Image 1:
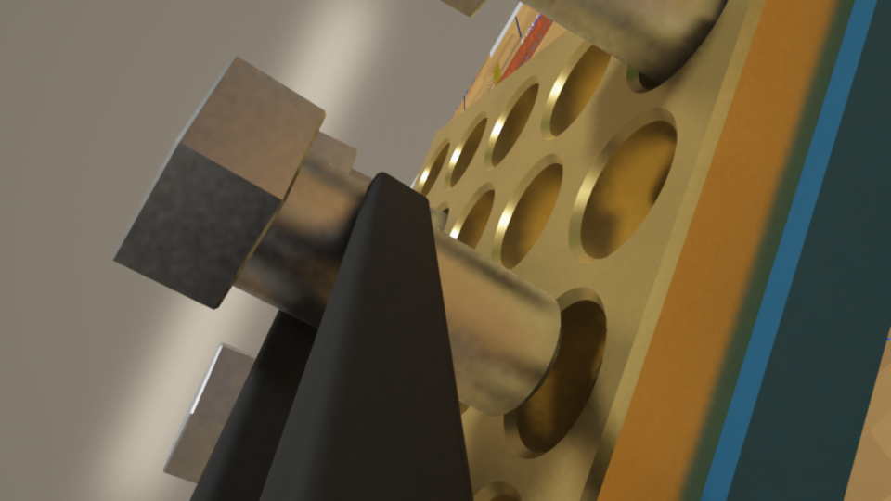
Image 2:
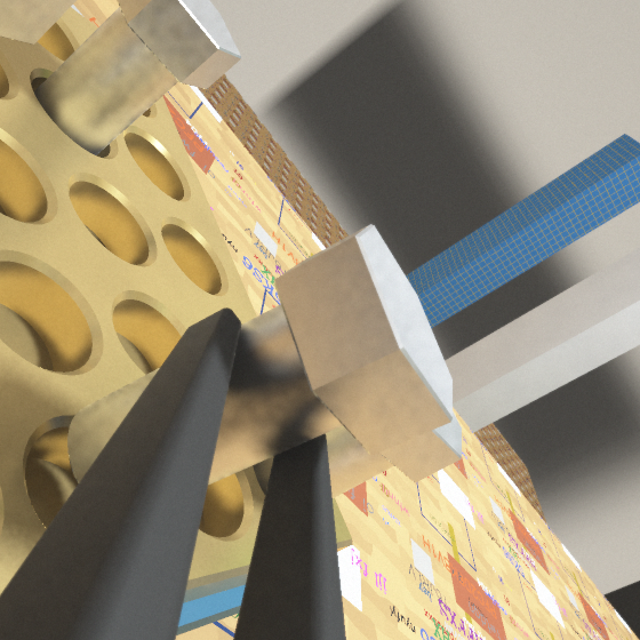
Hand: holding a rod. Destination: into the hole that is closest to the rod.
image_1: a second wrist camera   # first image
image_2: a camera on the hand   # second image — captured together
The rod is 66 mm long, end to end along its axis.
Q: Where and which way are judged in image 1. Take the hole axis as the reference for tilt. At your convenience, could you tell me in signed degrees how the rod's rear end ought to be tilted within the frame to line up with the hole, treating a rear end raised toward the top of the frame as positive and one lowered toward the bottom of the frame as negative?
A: -5°
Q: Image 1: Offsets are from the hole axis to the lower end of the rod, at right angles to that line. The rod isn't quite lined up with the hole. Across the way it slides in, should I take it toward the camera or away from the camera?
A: toward
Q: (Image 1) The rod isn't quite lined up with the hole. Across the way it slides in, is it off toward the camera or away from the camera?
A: away
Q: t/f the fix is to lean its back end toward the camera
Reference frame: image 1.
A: false
